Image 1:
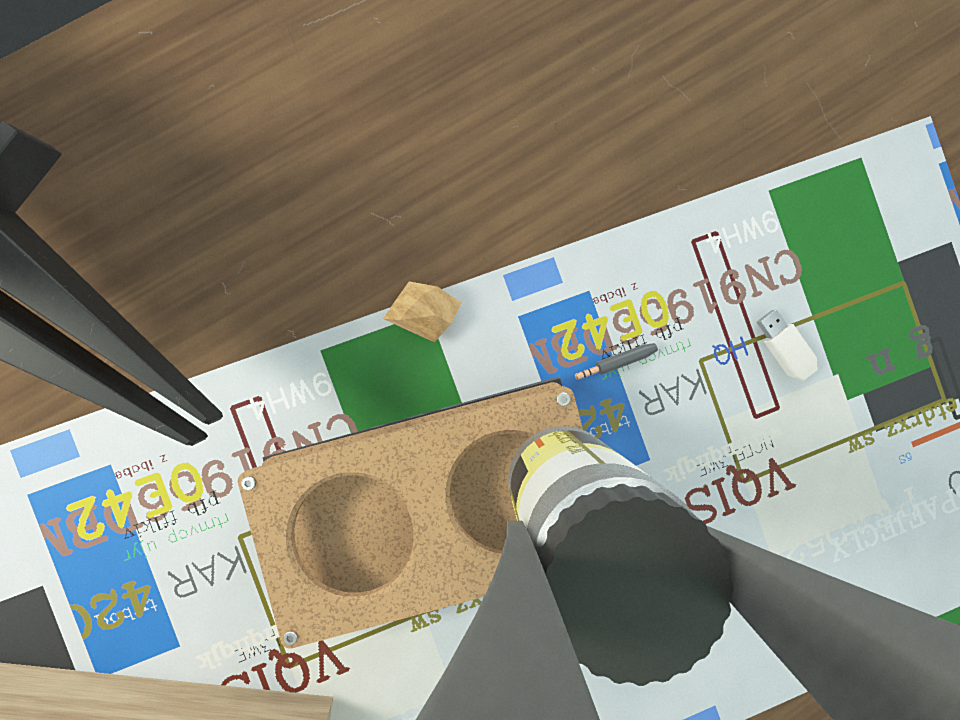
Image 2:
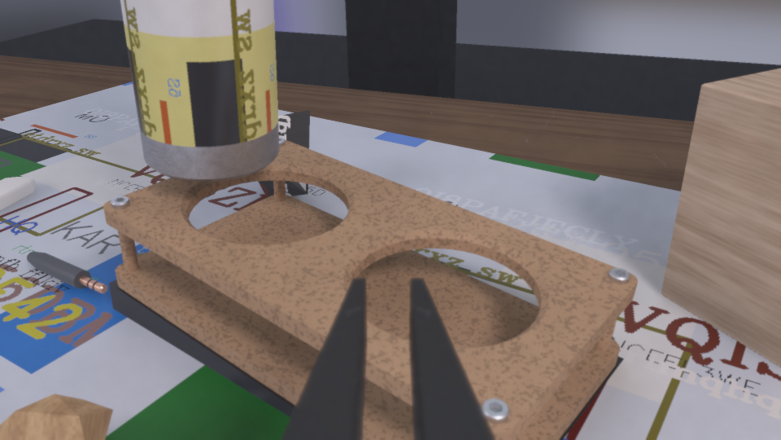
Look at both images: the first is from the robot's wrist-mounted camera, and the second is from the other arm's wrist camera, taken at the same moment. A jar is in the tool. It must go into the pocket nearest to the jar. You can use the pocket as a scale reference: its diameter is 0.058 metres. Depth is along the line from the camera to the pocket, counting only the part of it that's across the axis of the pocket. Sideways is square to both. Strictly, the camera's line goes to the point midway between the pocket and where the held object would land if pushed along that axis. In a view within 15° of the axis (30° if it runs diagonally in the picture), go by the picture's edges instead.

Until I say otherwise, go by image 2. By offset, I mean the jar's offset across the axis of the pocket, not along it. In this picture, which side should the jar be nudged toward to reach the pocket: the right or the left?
It should be nudged toward the right.
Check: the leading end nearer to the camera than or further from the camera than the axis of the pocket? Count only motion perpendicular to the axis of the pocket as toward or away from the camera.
further
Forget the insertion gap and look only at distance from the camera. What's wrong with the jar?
Too far from the camera.
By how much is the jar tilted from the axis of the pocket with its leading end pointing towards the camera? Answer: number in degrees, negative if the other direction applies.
0
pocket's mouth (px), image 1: (510, 495)
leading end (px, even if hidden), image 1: (561, 479)
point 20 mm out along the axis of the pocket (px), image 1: (514, 508)
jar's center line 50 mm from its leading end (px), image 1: (587, 516)
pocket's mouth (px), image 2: (269, 200)
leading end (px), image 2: (213, 155)
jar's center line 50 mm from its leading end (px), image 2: (200, 17)
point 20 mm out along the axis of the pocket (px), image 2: (266, 149)
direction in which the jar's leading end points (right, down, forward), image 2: [-0.04, 0.87, 0.49]
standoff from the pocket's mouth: 11.9 mm
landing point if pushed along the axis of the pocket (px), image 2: (216, 184)
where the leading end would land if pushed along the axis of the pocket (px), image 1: (557, 472)
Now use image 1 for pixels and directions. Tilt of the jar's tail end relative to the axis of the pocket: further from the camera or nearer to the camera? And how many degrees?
0°
